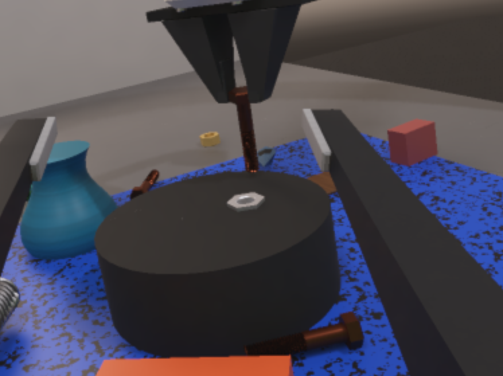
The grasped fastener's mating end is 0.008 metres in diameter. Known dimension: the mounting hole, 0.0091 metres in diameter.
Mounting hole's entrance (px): [245, 199]
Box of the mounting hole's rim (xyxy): [236, 196, 254, 203]
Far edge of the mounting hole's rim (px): [245, 196]
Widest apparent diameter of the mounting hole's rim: 18 px
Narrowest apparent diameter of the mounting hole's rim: 7 px
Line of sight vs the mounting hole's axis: 68°
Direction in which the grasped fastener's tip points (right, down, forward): [0.16, 0.94, 0.31]
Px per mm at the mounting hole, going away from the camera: 0.8
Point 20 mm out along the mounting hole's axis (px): [239, 162]
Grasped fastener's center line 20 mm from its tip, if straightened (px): [246, 135]
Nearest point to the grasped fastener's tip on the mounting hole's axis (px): [244, 195]
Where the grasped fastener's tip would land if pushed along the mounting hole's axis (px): [253, 173]

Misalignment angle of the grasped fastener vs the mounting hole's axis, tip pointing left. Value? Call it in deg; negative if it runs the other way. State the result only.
1

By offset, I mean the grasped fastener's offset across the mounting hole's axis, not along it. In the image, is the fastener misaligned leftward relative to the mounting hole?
No

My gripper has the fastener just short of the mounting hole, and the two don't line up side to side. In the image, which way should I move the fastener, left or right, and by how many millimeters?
Left, 6.2 mm

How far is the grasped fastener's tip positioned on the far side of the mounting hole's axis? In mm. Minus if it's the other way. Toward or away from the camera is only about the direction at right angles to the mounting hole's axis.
36.7

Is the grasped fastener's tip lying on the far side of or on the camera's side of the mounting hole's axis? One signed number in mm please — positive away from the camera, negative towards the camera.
36.7

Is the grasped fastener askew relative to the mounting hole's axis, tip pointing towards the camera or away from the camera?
Away

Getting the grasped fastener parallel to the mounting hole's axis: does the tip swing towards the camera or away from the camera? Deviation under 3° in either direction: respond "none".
Towards
